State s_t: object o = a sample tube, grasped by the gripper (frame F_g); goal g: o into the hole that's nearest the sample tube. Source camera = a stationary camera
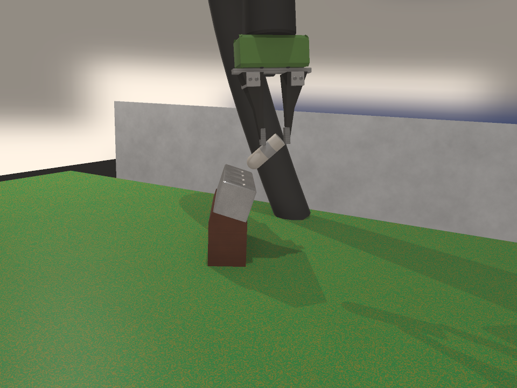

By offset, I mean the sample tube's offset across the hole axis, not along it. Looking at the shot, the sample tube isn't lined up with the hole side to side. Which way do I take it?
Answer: Left

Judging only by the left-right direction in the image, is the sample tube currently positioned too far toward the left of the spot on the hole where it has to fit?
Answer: No

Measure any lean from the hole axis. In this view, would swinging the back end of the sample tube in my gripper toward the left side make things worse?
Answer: No
